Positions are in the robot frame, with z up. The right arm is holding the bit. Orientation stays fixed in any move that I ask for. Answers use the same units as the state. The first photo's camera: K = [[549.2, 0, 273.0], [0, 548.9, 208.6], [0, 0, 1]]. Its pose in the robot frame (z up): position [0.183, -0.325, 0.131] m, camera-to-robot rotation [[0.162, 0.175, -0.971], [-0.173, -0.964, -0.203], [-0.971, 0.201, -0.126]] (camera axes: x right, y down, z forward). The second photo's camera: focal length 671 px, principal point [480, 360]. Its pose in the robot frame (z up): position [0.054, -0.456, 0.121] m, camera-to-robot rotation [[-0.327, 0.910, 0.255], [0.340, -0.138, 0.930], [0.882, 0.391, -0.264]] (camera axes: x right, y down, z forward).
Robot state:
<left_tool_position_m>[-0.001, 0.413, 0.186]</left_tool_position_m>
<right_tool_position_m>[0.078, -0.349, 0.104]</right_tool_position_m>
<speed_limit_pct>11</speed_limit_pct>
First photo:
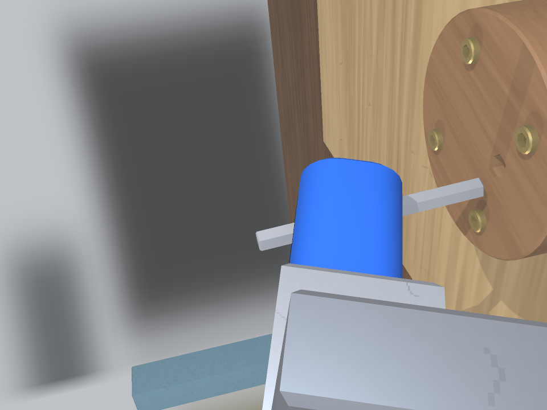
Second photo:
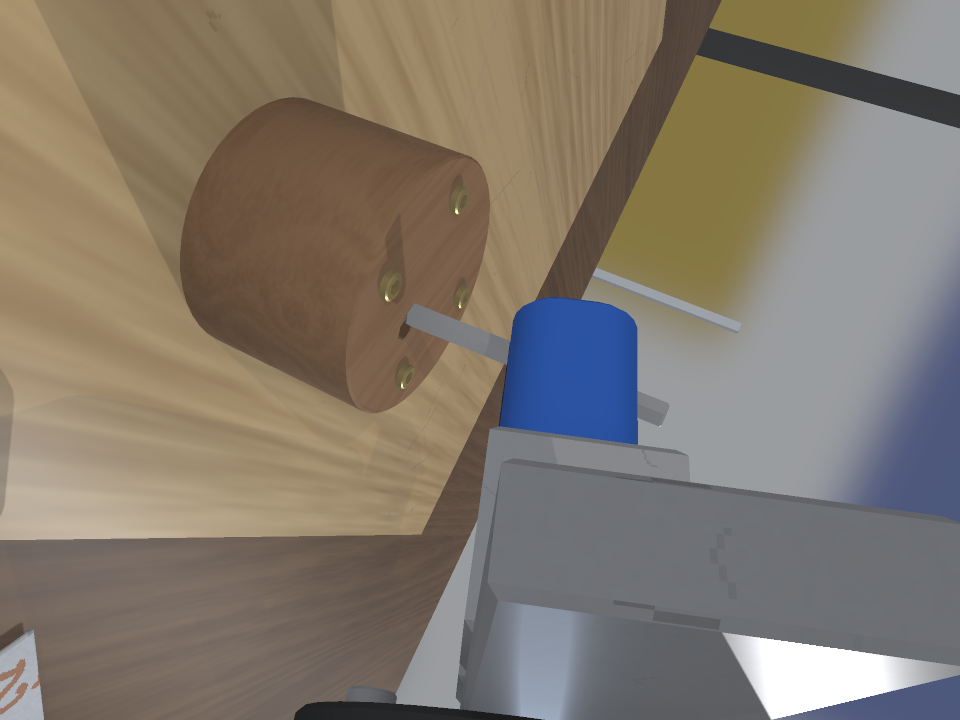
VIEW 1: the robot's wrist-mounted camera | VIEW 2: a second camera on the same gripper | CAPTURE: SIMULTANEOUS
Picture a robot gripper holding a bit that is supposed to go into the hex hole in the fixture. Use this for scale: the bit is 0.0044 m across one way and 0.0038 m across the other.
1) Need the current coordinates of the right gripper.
[0.078, -0.349, 0.104]
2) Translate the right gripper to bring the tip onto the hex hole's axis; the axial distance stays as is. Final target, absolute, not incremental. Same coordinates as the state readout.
[0.082, -0.345, 0.104]
